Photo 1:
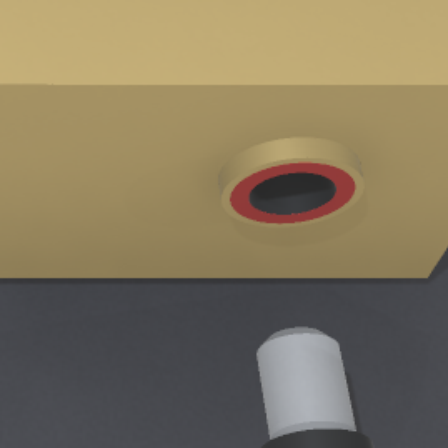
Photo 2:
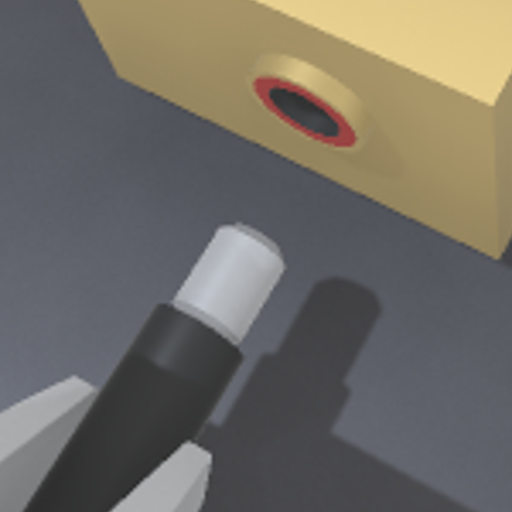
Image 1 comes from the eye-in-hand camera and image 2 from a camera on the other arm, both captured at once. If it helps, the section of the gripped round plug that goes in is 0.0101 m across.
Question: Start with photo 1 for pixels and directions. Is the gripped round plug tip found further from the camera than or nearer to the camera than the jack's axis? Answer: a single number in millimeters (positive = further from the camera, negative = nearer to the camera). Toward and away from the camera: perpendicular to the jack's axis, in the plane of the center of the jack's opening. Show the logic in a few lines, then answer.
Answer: Photo 1: tip at (295, 339), jack at (292, 194)
Photo 2: tip at (257, 239), jack at (304, 112)
Let g be the gap along the axis, d the offset away from photo 1's camera, and s the offset to the right in photo 1
s ≈ -2.7 mm
In photo 1 it looks 17.9 mm out along the axis: 0.88 g + 0.47 d = 17.9
In photo 2 it looks 3.6 mm across the axis (right is positive): 0.59 d + 0.8 s = 3.6
Solving: g = 15.1 mm, d = 9.8 mm
Answer: 9.8

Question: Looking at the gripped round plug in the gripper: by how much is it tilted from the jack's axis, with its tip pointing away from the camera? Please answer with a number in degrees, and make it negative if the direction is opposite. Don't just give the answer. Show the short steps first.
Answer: If it were straight, the gripped round plug would be seen about 67° from end-on
It's seen about 66° from end-on
Its back end leans 67 - 66 = 1° nearer to the camera, so its tip points further from the camera
Answer: 1
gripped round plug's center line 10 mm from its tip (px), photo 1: (309, 417)
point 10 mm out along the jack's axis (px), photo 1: (305, 266)
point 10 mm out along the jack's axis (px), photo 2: (264, 176)
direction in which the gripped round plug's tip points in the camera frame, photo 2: [0.47, -0.74, 0.48]
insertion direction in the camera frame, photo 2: [0.47, -0.75, 0.46]
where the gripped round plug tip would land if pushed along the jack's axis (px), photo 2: (315, 145)
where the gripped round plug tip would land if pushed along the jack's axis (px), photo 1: (277, 231)

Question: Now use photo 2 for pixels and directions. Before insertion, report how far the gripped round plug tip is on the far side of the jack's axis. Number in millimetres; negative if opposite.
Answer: 9.5

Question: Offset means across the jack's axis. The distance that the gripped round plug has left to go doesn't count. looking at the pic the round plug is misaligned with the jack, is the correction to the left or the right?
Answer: to the left
